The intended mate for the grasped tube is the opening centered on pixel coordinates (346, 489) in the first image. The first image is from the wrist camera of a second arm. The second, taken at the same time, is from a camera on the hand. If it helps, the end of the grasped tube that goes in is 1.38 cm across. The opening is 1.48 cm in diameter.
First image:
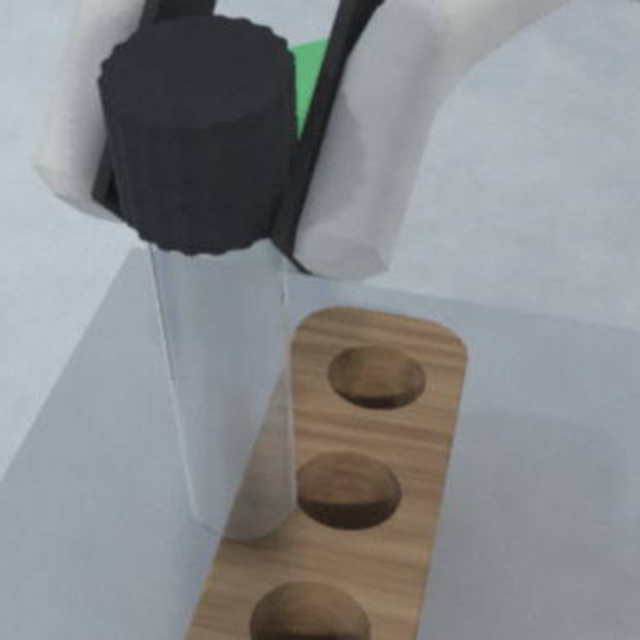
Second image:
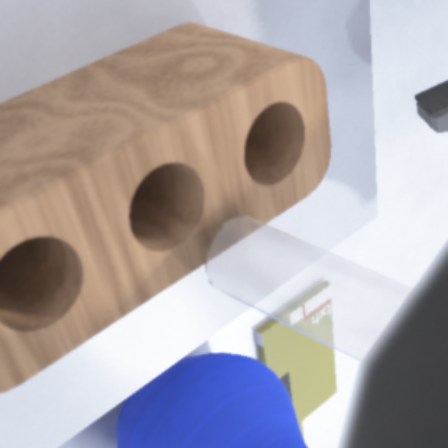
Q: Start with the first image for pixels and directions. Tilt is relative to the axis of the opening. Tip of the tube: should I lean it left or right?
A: Left.
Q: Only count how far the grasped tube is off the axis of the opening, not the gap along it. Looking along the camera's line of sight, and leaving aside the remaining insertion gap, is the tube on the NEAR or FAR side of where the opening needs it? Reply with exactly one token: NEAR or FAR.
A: NEAR
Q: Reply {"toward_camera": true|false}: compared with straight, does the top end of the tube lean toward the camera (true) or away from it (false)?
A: {"toward_camera": true}
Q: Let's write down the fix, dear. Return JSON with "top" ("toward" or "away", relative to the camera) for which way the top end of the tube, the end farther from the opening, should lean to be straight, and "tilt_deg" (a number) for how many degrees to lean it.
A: {"top": "away", "tilt_deg": 6.3}
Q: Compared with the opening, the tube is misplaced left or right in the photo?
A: Left
